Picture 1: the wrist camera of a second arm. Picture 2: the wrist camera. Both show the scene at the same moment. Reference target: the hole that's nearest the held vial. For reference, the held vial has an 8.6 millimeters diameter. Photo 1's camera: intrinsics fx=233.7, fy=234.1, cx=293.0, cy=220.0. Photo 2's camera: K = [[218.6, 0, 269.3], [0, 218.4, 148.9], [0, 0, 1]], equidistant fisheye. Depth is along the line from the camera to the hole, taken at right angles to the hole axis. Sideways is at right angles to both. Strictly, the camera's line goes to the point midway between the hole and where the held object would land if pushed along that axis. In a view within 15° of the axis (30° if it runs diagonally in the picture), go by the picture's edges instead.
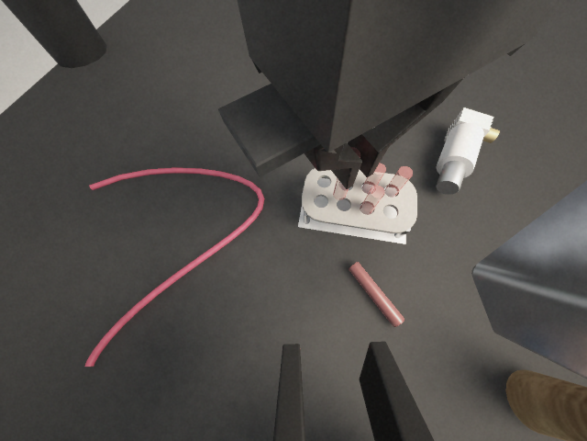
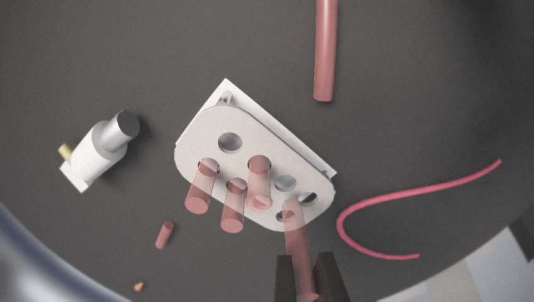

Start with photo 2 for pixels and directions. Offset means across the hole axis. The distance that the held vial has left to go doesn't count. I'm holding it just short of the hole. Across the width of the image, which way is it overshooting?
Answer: To the right.
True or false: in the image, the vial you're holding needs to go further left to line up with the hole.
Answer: True
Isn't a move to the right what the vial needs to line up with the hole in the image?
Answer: No
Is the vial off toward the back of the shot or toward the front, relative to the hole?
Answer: Toward the back
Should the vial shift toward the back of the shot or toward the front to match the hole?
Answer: Toward the front
